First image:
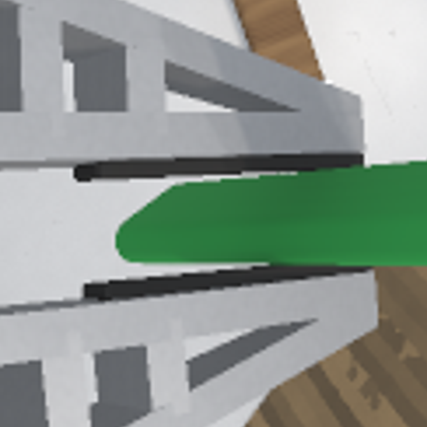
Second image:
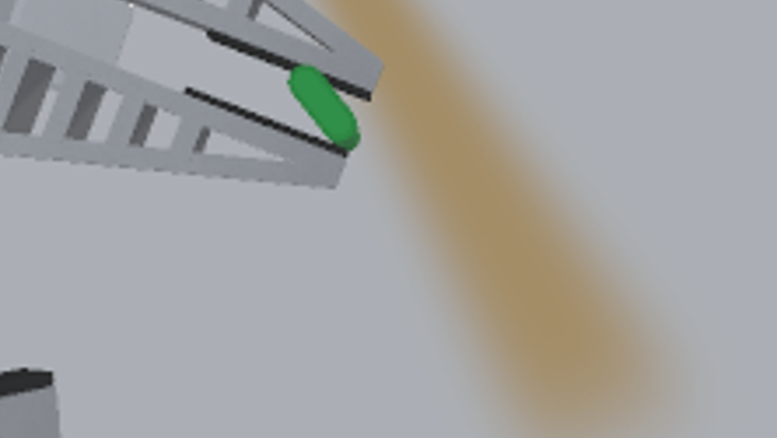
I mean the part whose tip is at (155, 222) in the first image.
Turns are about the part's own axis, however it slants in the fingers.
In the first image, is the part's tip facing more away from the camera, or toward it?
away
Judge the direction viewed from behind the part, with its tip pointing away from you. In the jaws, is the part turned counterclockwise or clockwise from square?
counterclockwise
